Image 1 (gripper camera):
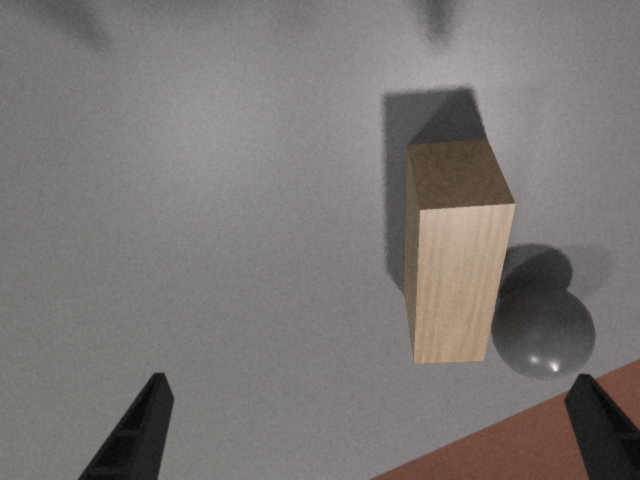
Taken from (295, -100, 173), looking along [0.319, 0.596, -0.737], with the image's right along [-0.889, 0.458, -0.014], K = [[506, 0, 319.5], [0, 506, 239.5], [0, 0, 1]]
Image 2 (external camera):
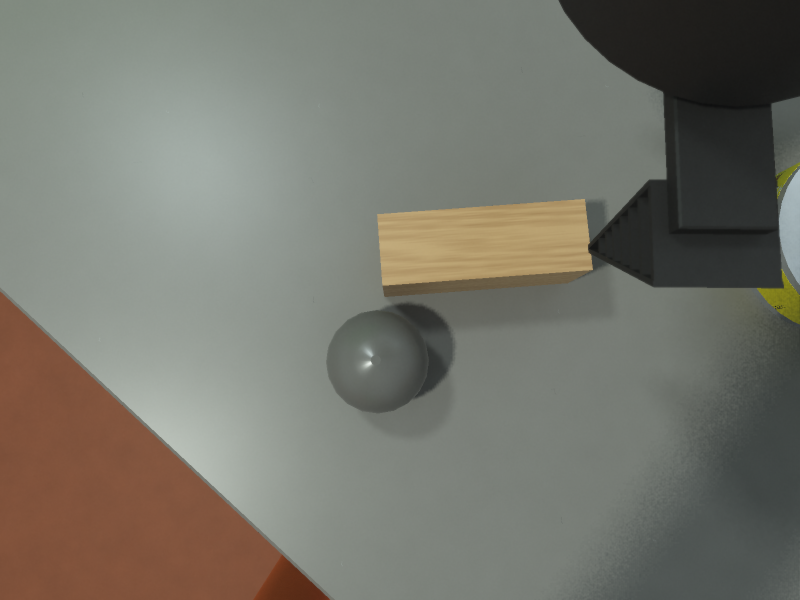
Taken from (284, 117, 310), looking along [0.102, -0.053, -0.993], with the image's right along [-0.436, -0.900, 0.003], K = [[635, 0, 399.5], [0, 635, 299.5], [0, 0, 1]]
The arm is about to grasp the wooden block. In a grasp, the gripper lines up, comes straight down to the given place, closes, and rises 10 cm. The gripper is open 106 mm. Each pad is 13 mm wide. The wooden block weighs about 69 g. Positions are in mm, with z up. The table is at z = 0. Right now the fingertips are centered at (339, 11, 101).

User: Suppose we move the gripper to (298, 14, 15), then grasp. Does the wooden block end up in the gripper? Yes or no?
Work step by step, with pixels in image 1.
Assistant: Open fingertips: (316, 157) and (606, 155)
Their height above the table: 15 mm
Way in: clear.
The fingers overlap it by 25 mm from their tips.
Width at the pads: 30 mm
Once gripped, the pads press on it head-on.
Weight: about 69 g
Center of mass: (447, 260), 45 mm horizontally from the middle of where it's gripped
The pads can hold that.
Answer: Yes
